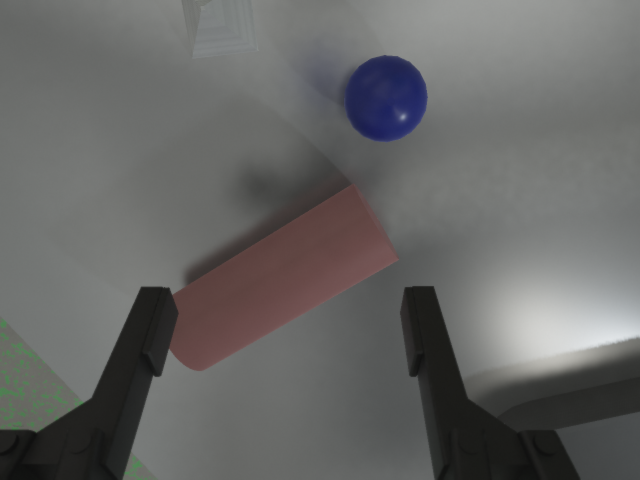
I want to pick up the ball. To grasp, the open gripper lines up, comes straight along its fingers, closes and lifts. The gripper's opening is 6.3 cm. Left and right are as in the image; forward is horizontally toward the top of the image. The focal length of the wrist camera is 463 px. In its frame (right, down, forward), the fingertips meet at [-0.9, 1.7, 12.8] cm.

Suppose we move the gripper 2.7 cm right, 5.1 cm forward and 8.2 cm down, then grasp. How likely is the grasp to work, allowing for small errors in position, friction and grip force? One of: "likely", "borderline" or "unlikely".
likely

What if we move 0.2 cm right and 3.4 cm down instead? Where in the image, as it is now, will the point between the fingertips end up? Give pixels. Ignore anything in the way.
[301, 255]

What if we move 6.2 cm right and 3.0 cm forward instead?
[526, 192]

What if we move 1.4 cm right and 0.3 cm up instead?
[338, 304]

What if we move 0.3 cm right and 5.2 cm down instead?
[305, 239]

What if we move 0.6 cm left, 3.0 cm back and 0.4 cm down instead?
[270, 381]

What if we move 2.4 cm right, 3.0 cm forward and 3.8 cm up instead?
[405, 243]

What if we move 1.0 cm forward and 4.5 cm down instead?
[296, 219]

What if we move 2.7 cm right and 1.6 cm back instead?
[382, 350]
